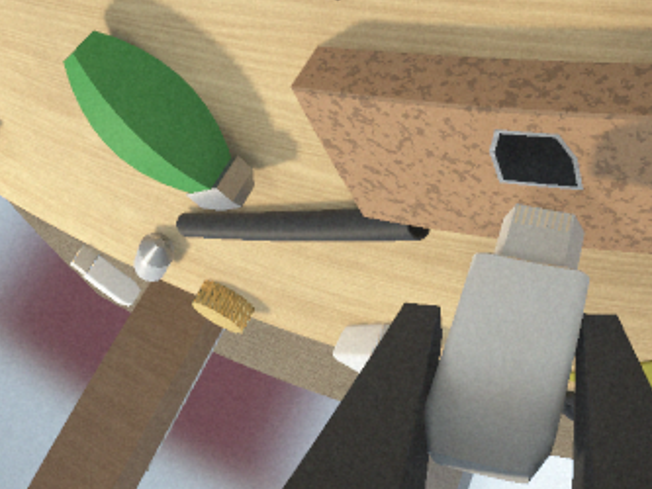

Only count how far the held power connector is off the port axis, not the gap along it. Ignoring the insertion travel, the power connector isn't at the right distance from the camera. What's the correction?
Bring it closer to the camera.
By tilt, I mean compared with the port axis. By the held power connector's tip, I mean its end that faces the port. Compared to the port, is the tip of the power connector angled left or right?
Left.
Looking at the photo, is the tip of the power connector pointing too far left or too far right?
It's pointing too far left.
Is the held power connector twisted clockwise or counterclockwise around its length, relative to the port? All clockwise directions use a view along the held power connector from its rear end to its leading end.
clockwise
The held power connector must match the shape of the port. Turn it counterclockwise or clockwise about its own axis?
counterclockwise
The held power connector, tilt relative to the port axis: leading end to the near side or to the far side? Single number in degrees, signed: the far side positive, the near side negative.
-1
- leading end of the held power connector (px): x=544, y=228
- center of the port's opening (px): x=534, y=160
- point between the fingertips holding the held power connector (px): x=509, y=324
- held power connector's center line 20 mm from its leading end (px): x=519, y=326
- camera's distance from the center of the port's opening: 12.8 cm
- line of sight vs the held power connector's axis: 61°
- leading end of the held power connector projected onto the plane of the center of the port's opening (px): x=557, y=179
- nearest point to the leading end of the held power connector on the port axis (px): x=518, y=210
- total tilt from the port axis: 2°
